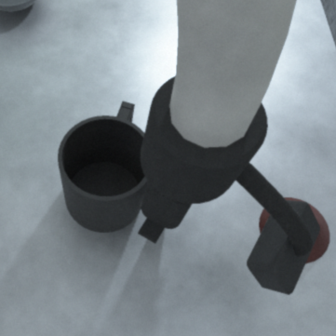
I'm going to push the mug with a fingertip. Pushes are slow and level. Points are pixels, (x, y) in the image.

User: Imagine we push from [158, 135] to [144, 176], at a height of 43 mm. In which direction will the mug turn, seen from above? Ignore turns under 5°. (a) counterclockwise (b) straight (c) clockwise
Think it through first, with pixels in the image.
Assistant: In the image, it goes mostly down.
The center of mass is at [106, 175]. Projected to the push's height, it's at [107, 171].
The push's line passes right of the center of mass.
Pushing down, right of the center of mass, turns it clockwise.
Answer: c
